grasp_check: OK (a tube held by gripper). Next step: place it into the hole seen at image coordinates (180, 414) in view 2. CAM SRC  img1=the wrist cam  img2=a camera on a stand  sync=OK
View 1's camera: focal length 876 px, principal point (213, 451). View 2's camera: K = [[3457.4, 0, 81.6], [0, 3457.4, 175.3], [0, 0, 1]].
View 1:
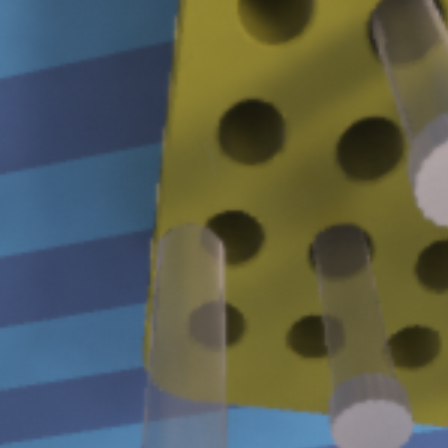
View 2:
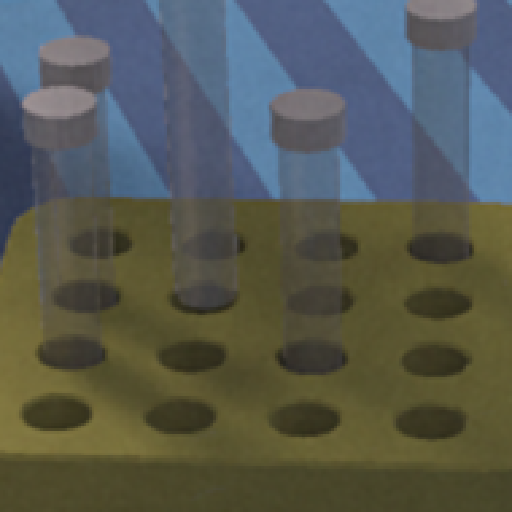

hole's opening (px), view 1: (252, 134)
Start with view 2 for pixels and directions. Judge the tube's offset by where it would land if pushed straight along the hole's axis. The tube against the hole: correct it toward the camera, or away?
away
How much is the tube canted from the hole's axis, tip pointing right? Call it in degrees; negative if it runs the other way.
+1
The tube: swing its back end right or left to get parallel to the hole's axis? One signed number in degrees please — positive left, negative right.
-1
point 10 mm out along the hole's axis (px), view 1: (253, 163)
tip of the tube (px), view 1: (190, 249)
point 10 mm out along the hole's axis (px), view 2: (178, 362)
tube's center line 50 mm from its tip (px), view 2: (192, 9)
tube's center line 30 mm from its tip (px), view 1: (186, 377)
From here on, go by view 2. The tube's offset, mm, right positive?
5.0 mm
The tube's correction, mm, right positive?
-5.0 mm
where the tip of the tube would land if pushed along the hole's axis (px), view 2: (211, 443)
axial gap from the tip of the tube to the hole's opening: 27.8 mm
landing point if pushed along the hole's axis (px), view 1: (193, 160)
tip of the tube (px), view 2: (206, 294)
